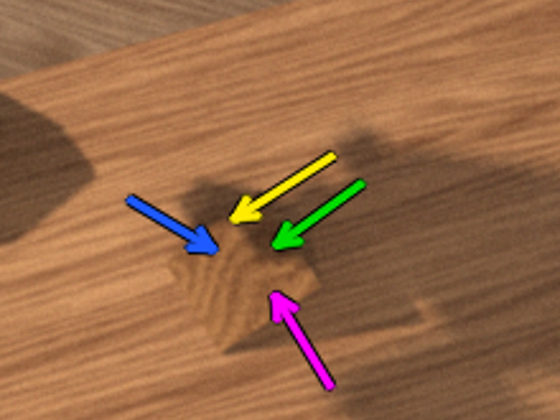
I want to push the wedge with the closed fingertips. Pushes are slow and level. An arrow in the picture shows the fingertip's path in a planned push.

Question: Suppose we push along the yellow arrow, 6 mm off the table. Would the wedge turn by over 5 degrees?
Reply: Yes.
